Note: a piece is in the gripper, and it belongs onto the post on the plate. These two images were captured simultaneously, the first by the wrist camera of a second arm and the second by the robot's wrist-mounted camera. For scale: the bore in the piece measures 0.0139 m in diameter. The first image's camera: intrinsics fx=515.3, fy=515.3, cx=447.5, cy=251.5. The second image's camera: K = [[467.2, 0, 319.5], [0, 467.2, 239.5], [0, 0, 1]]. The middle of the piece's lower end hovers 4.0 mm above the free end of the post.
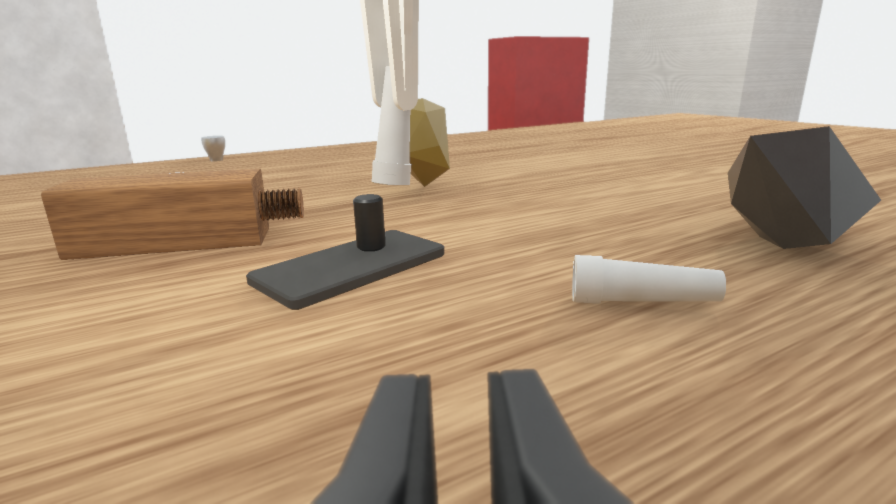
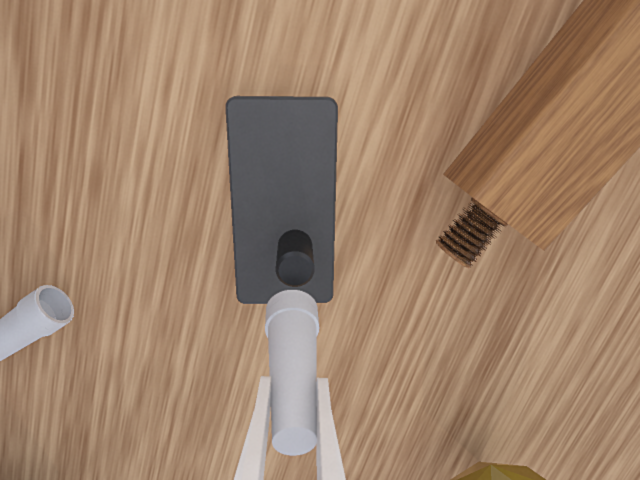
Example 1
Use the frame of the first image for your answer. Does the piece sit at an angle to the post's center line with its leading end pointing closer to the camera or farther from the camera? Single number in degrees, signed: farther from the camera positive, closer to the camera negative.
-7
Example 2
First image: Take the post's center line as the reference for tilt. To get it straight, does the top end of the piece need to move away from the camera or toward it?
Toward
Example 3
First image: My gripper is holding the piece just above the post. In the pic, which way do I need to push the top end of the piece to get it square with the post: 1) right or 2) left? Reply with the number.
2
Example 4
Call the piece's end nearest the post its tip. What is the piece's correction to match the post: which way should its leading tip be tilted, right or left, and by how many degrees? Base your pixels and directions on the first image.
Right, 7 degrees
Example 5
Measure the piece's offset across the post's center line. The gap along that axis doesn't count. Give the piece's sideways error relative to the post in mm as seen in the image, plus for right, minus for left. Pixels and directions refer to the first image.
+10 mm
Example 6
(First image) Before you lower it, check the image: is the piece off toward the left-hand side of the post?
No
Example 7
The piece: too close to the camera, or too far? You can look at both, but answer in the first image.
Too far
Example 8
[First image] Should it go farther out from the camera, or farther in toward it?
Farther in toward the camera, 7 mm.
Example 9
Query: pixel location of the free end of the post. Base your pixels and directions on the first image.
[367, 197]
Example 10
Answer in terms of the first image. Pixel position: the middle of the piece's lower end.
[390, 183]
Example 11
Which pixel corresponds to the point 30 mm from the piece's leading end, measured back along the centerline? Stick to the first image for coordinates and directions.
[395, 113]
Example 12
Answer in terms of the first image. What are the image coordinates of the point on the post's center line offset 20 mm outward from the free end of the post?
[364, 150]
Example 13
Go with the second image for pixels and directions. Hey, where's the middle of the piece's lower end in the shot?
[291, 309]
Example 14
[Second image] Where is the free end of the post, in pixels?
[295, 270]
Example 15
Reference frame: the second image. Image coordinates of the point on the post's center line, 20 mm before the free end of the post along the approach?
[295, 300]
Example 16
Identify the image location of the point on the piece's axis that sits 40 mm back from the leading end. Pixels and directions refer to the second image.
[293, 410]
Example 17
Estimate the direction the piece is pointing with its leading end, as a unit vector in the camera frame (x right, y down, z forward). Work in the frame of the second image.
[-0.07, -0.52, 0.85]
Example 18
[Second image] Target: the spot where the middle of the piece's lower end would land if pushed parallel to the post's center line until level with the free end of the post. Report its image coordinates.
[291, 303]
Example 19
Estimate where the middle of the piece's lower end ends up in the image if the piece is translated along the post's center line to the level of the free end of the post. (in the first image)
[391, 192]
